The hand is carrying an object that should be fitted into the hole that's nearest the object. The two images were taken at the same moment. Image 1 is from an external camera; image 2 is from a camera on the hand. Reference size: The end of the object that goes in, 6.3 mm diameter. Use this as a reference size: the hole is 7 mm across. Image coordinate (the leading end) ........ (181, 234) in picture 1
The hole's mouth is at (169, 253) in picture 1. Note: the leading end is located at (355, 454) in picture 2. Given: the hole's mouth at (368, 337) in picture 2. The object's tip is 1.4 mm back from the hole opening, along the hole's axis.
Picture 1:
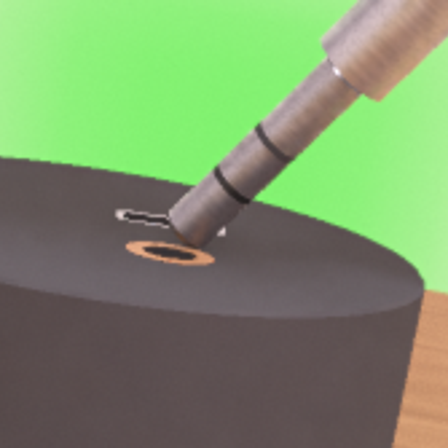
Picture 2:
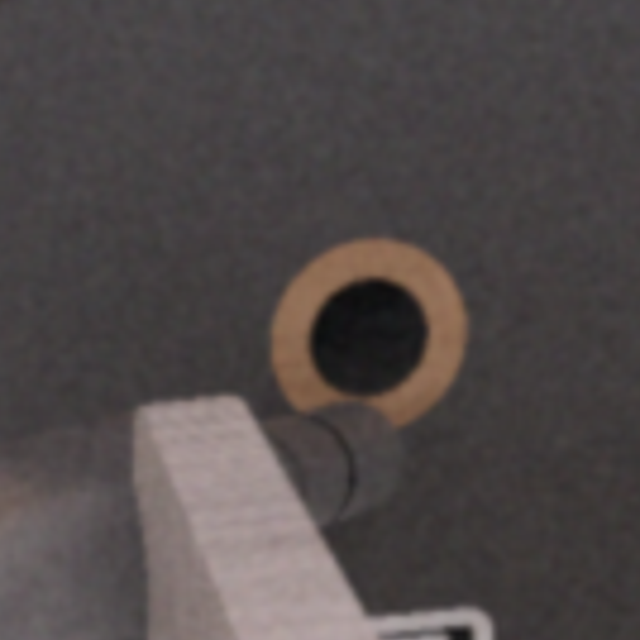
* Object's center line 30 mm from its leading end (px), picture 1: (351, 69)
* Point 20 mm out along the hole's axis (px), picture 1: (197, 93)
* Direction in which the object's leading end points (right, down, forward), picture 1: [-0.65, 0.58, 0.48]
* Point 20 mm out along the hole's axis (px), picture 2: (476, 437)
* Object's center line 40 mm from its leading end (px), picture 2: (57, 553)
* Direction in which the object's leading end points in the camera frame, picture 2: [0.44, -0.16, 0.88]
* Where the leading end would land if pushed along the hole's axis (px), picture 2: (348, 447)
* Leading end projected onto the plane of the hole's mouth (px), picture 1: (179, 245)
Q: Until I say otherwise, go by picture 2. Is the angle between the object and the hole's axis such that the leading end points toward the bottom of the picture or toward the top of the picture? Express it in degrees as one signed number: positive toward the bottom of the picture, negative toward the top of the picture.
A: 9
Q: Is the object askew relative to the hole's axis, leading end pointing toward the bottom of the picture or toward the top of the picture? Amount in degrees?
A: Down, 9°
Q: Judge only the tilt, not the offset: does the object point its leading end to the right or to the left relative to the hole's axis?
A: Right
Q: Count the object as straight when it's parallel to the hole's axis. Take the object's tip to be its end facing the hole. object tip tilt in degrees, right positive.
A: 35
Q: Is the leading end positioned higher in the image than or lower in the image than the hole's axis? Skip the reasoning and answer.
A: Lower
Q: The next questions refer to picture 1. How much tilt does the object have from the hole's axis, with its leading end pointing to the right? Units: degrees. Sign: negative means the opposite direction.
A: -34
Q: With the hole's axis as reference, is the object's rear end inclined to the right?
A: Yes
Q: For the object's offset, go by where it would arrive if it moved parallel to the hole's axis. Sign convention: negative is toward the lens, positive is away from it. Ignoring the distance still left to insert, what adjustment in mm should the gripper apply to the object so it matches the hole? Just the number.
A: -6.3
